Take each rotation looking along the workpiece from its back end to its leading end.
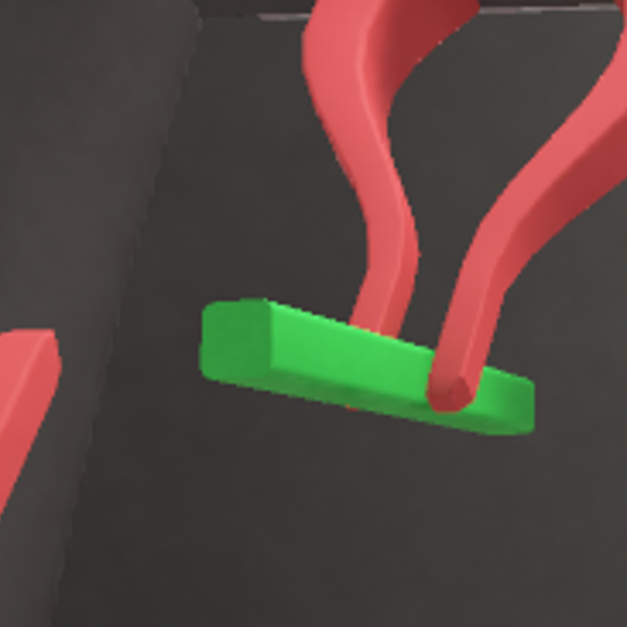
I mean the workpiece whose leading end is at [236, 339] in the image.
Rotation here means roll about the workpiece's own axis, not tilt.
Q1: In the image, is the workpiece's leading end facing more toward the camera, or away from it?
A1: toward
